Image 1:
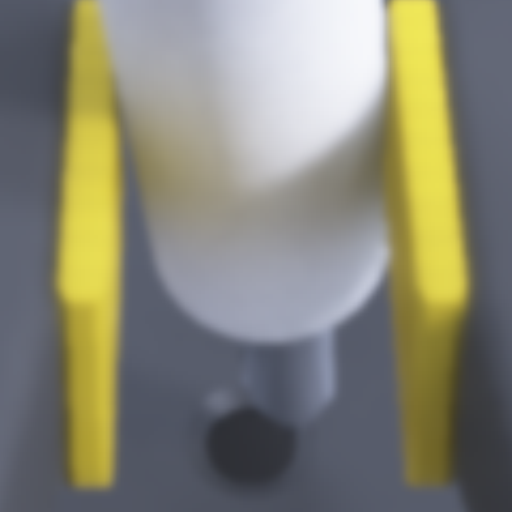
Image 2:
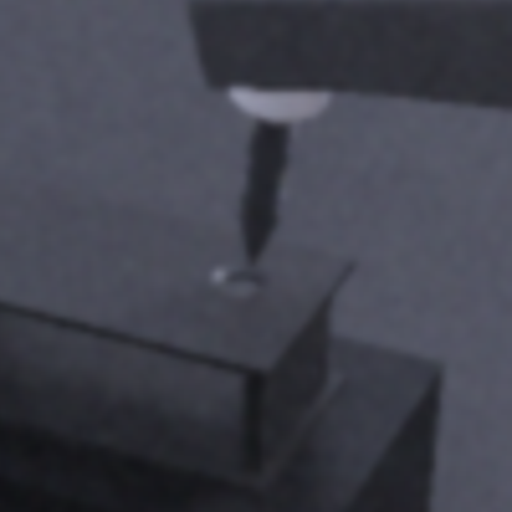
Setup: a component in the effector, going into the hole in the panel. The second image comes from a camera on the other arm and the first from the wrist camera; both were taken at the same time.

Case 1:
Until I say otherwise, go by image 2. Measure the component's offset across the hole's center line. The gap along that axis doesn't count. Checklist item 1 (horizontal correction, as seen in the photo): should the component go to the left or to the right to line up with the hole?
Left
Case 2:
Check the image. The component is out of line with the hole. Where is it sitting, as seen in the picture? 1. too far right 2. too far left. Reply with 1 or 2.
1
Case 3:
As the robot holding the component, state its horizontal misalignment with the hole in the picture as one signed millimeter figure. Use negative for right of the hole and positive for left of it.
-1.6 mm
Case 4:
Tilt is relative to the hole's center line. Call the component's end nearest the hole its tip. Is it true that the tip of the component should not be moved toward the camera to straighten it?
No
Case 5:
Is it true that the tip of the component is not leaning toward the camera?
Yes
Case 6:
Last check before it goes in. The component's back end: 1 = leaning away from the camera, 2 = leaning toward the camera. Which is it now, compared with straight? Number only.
2
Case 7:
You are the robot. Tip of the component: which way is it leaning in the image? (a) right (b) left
b
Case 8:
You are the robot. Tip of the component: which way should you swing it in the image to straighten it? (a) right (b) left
a
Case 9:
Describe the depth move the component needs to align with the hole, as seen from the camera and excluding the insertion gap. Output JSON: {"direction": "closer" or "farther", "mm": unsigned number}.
{"direction": "closer", "mm": 2.7}
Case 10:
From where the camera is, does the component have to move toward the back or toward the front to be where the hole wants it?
front
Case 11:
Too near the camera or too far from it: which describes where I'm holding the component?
Too far from it.
